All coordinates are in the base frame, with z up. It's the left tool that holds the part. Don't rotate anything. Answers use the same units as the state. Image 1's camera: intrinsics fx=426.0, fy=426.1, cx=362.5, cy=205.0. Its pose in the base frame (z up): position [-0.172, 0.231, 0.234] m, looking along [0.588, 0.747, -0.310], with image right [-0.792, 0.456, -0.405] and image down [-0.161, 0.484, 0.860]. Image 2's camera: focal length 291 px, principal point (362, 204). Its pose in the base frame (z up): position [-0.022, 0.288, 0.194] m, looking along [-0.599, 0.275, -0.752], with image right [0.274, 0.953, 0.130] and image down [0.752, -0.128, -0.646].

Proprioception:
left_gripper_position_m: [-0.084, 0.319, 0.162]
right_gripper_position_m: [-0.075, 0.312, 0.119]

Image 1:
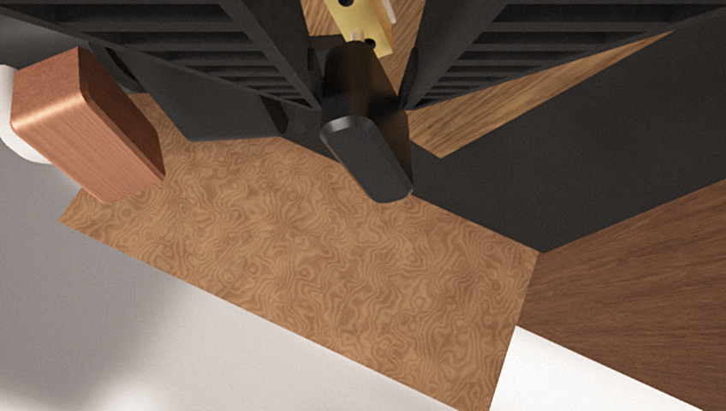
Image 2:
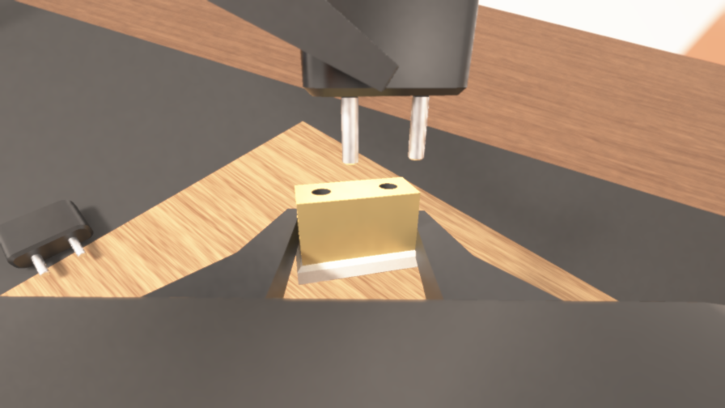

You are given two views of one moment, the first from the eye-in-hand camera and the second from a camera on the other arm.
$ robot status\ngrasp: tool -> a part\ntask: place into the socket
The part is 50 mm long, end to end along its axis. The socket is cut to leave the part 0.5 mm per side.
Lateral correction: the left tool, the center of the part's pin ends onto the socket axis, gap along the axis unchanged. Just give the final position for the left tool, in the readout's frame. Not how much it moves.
[-0.084, 0.311, 0.162]
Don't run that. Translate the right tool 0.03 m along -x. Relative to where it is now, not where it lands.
[-0.030, 0.000, 0.000]
